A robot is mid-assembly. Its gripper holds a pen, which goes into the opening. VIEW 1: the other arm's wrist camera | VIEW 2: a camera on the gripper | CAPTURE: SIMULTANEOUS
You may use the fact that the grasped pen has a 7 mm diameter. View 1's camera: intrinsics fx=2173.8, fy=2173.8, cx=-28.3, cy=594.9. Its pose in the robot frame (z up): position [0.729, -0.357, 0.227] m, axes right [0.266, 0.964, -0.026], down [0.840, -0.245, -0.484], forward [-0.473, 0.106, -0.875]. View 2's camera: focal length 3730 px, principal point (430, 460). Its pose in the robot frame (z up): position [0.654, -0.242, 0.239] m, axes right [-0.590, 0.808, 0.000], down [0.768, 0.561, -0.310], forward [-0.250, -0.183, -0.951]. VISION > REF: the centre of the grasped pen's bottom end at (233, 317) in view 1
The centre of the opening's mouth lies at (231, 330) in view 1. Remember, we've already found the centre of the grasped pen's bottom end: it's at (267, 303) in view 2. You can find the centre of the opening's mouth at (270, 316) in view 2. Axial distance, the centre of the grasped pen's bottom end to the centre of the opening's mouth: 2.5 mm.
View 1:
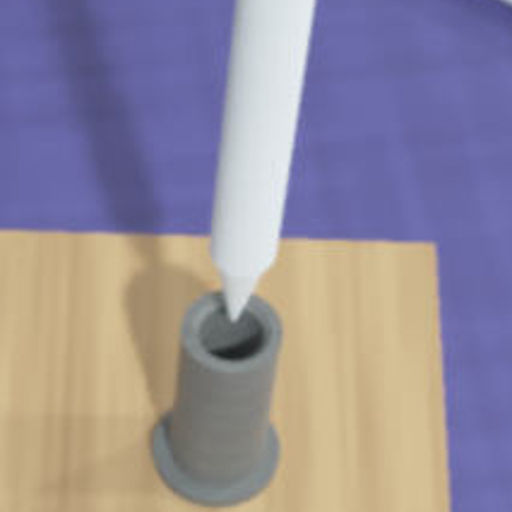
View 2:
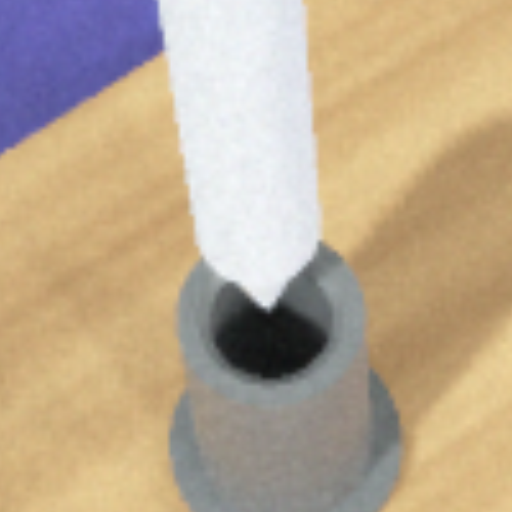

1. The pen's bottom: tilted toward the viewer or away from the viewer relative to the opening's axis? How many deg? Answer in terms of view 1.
0°
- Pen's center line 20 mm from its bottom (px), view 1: (248, 202)
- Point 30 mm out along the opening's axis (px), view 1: (255, 152)
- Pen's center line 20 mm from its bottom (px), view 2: (251, 174)
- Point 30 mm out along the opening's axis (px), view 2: (247, 118)
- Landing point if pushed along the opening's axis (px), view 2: (268, 317)
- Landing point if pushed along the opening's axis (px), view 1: (231, 331)

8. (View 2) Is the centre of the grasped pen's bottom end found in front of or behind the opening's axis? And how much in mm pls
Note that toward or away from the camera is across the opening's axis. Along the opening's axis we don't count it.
0.1 mm in front
